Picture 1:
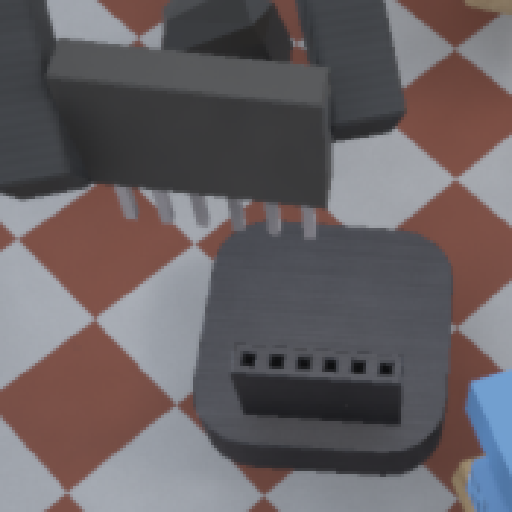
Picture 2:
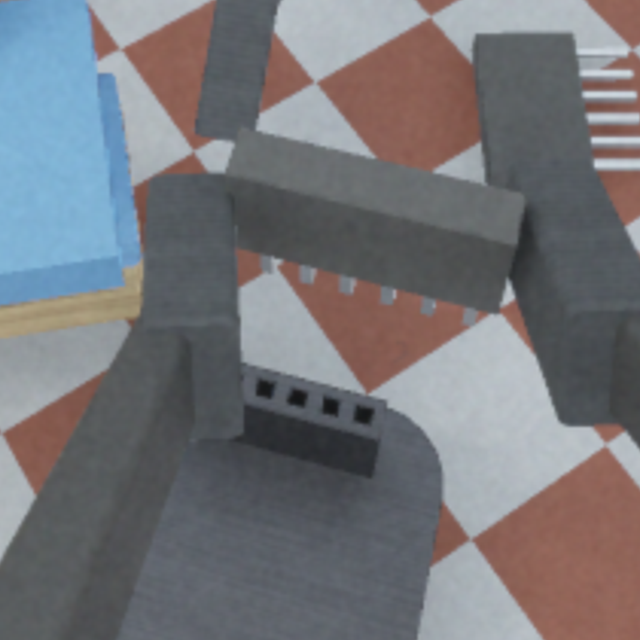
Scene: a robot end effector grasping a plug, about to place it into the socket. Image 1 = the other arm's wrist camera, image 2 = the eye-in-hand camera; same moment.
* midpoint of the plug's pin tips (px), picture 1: (221,224)
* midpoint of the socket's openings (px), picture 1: (317,363)
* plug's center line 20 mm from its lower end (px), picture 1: (201,131)
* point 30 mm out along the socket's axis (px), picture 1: (305,280)
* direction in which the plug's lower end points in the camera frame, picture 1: [-0.07, 0.40, 0.91]
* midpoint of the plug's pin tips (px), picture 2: (367,293)
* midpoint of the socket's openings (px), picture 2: (281,392)
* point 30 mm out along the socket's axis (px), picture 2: (282,316)
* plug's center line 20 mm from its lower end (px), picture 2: (371,224)
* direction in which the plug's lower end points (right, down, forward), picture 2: [0.09, 0.56, 0.82]
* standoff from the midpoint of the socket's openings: 44.3 mm
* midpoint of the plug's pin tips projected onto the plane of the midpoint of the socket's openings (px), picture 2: (351,410)
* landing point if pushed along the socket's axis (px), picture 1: (258,360)
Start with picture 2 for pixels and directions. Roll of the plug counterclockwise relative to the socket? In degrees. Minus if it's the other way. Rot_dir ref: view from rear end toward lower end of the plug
-1
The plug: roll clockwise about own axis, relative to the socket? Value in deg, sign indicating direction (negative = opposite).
+1
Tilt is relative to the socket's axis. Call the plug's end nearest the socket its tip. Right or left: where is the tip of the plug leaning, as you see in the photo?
right
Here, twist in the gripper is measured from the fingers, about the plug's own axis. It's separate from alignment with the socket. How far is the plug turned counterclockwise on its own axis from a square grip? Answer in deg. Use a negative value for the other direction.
-19
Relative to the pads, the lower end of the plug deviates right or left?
right
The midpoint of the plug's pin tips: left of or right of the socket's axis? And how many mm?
10.7 mm right
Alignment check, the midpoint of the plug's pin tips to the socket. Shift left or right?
left
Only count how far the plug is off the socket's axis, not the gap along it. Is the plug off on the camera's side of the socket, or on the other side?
the camera's side
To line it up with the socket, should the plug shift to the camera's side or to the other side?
the other side
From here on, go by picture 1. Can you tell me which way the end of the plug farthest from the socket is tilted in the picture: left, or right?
Right
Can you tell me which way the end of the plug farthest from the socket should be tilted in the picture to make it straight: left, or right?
Left
